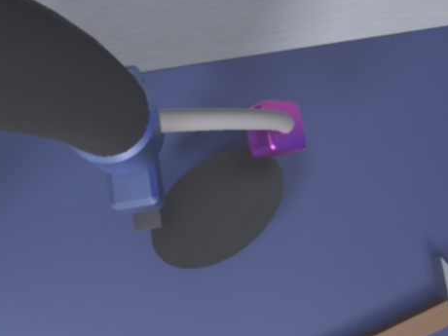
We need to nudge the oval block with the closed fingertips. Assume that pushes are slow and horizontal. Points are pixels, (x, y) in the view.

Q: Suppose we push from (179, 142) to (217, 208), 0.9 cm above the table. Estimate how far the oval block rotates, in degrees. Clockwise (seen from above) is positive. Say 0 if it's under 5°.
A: 0
